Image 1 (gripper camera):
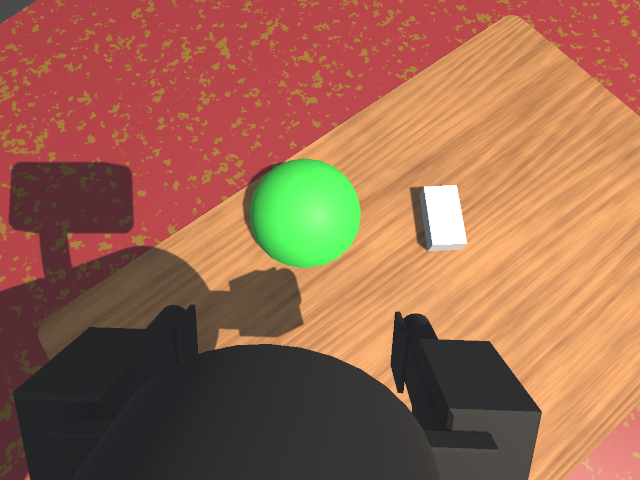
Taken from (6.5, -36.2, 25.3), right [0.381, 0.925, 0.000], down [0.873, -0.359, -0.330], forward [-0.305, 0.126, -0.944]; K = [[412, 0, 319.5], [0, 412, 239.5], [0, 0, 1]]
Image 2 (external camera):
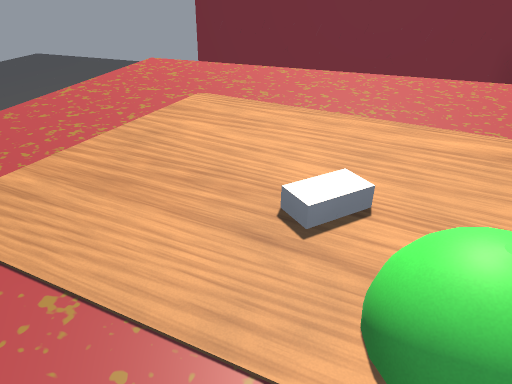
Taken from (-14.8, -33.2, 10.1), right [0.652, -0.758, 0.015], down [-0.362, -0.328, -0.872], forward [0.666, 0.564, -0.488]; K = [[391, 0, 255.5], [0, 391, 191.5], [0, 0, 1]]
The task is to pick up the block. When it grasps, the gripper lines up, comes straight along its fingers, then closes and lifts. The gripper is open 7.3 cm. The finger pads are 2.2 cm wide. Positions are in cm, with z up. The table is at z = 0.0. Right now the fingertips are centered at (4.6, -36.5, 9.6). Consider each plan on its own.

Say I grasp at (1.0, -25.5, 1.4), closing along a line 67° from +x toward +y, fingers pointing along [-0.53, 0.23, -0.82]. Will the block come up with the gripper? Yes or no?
Yes

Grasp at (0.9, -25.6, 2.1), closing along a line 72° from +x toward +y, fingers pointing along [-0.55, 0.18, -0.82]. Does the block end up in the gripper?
No

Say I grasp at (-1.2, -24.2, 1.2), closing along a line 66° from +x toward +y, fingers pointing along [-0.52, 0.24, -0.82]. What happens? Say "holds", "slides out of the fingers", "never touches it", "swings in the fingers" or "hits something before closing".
holds

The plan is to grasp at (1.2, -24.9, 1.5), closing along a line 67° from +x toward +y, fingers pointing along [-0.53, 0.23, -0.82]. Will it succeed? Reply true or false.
true

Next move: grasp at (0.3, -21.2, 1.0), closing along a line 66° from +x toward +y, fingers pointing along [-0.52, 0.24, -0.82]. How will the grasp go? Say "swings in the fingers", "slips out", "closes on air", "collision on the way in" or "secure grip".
collision on the way in

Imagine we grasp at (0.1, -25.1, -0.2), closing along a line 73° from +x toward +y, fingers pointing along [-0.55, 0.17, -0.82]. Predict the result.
A finger hits the table on the way in.

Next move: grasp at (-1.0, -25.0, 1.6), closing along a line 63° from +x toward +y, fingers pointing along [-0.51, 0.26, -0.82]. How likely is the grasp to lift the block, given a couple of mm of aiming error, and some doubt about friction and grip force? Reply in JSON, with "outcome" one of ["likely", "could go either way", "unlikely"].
{"outcome": "could go either way"}
